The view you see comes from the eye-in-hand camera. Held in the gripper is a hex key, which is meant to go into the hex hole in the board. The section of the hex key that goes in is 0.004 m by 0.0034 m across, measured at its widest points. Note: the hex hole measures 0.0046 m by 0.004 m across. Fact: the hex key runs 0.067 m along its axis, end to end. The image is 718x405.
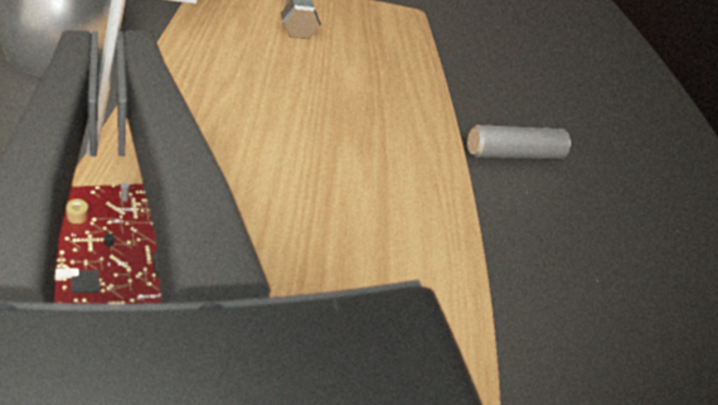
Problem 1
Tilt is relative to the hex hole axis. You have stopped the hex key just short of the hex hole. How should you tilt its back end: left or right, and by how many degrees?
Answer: Left, 8°

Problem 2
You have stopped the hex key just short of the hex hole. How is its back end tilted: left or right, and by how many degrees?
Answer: Right, 8°

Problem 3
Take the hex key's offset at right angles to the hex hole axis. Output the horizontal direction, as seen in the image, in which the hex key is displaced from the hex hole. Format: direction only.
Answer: right

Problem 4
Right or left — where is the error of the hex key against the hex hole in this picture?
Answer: Right

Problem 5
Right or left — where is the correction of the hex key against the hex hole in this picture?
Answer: Left

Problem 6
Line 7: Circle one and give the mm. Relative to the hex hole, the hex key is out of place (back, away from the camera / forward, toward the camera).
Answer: Forward, toward the camera, 14.7 mm

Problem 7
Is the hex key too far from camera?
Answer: No

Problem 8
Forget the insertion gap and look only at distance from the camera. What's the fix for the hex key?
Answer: Move it away from the camera.
